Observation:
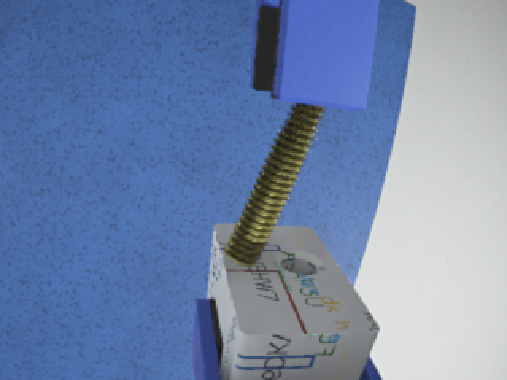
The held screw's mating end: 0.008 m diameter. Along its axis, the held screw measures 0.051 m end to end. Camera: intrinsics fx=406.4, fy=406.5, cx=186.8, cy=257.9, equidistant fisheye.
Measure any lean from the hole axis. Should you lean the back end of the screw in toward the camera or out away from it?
toward

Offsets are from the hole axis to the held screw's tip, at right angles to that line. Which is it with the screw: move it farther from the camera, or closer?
Move it farther from the camera, 5.3 mm.

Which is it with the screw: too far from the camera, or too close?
Too close to the camera, 5.3 mm.

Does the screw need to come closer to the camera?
No.

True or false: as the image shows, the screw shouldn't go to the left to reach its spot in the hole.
True

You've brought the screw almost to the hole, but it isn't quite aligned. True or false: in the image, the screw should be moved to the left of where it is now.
False

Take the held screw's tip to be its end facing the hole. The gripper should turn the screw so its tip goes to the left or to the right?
So the tip goes to the right.

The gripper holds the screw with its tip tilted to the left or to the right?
The tip is tilted to the left.
